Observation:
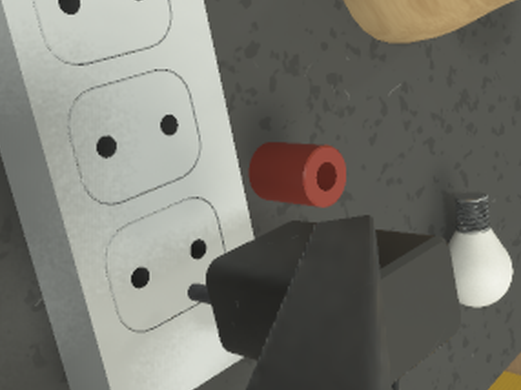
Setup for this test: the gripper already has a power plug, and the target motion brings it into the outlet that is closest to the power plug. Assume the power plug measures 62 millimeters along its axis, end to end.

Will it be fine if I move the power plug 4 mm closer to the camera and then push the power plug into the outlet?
Yes. It's already straight, so go ahead.
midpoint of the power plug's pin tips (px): [223, 276]
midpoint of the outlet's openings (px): [170, 263]
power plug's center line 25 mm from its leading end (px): [290, 289]
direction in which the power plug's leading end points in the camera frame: [-0.73, -0.04, 0.68]
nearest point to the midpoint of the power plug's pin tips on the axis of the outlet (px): [210, 272]
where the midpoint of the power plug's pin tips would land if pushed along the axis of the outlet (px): [183, 267]
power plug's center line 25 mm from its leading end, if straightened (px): [291, 292]
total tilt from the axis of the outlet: 2°
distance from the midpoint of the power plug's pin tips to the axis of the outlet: 4 mm
